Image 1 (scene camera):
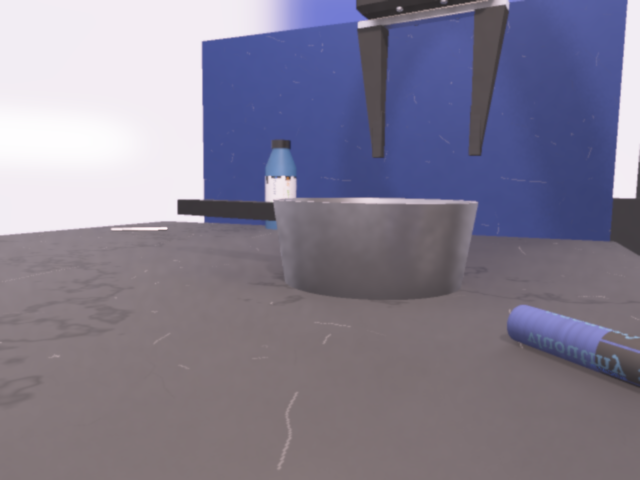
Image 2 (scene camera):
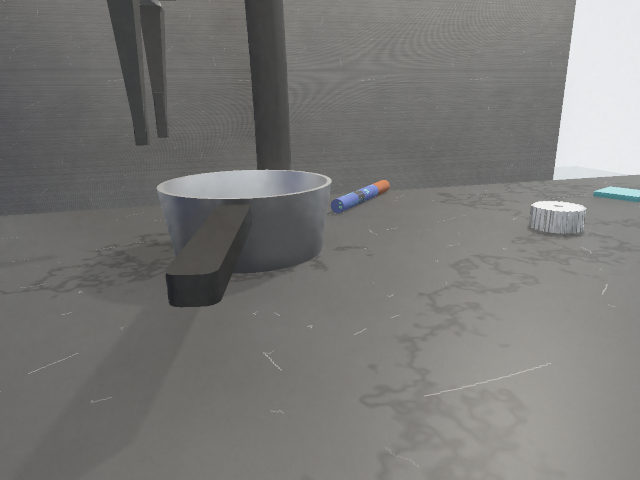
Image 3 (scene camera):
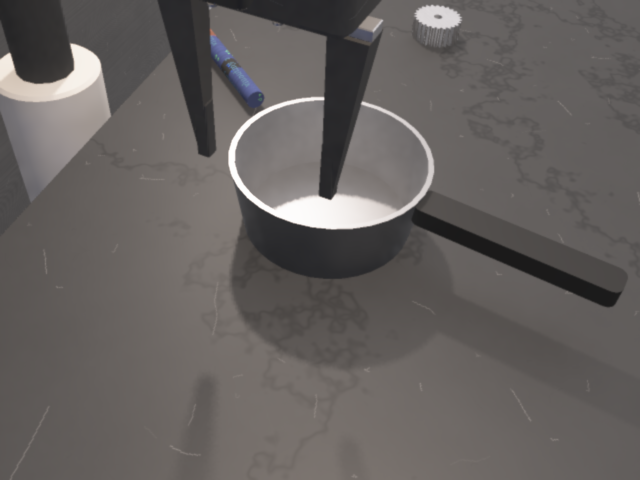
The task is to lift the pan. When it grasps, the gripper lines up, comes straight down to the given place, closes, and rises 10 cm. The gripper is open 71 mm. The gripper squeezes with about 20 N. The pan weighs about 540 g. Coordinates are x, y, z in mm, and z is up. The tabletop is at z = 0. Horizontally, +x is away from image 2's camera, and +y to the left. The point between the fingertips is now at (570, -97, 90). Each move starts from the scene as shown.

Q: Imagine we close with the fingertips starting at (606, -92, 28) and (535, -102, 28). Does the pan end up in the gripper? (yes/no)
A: no

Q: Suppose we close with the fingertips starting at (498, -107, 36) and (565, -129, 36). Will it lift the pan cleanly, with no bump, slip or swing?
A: No

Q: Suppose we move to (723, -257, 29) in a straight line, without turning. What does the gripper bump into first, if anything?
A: The pan

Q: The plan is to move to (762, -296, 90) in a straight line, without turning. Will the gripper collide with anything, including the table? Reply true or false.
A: false

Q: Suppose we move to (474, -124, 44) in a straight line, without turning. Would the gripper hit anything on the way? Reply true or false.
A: true

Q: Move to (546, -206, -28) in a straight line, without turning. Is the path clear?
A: No
